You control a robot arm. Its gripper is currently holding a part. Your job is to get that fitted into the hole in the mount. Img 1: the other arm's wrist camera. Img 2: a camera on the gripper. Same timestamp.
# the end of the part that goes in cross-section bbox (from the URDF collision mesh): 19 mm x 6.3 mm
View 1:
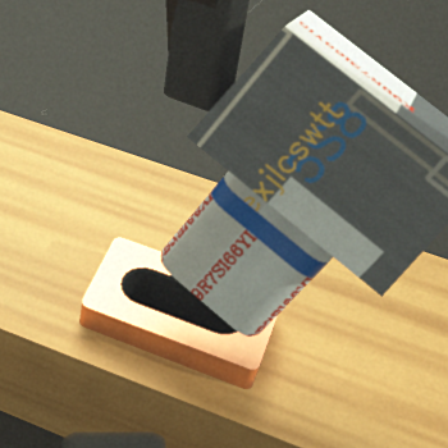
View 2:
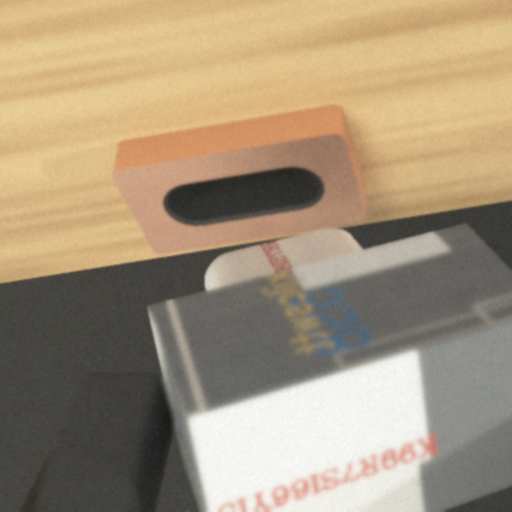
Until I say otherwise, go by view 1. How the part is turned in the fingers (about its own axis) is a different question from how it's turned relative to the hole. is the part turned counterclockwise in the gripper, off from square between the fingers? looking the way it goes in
yes

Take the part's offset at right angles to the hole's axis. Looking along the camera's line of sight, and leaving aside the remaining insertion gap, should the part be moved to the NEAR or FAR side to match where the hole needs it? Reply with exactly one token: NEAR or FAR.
FAR

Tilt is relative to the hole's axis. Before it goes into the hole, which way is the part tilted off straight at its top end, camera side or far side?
Far side

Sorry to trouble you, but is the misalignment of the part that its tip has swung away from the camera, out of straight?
No

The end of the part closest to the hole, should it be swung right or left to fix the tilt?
It should be swung right.

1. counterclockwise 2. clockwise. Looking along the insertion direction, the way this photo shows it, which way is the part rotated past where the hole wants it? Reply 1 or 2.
2

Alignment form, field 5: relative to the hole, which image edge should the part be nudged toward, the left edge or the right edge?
Left edge

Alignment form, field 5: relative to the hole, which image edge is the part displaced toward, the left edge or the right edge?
Right edge

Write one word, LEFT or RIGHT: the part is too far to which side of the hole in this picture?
RIGHT
